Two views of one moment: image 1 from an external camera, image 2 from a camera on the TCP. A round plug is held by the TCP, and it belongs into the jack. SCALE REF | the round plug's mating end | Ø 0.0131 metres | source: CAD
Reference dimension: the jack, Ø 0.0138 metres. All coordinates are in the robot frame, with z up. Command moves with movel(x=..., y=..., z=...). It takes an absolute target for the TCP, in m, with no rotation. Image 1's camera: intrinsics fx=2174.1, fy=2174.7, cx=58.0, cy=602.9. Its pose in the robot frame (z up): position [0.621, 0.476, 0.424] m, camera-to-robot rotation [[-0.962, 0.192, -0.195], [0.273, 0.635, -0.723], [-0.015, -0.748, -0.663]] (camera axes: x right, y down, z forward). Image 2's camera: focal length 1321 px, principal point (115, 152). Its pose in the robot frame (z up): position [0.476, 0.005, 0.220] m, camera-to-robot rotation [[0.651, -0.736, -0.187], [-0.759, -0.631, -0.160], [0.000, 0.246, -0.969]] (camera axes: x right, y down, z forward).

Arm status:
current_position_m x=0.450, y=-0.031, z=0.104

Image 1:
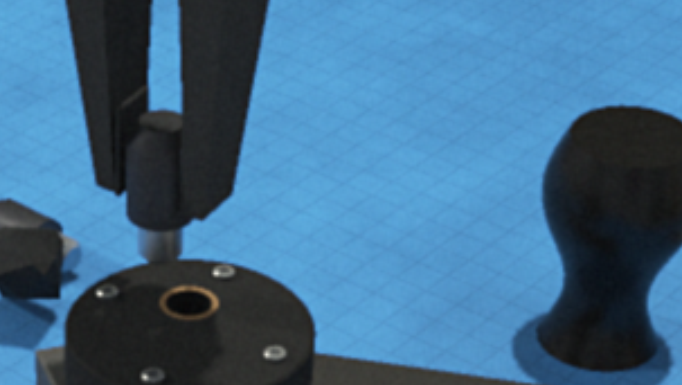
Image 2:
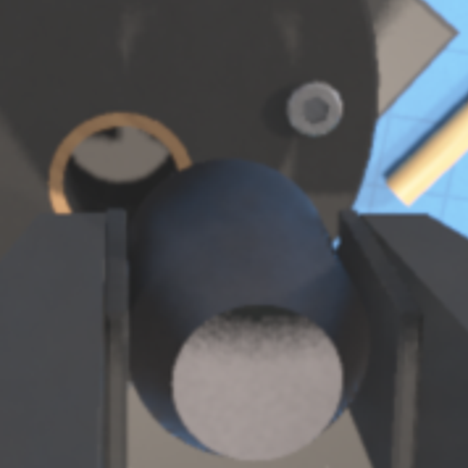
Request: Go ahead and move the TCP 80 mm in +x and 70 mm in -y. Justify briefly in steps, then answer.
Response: Now at x=0.450, y=-0.031, z=0.104
Move by x=0.080, y=-0.070, z=0.000
x: 0.450 + 0.080 = 0.530
y: -0.031 - 0.070 = -0.101
z: 0.104 + 0.000 = 0.104
Answer: movel(x=0.530, y=-0.101, z=0.104)
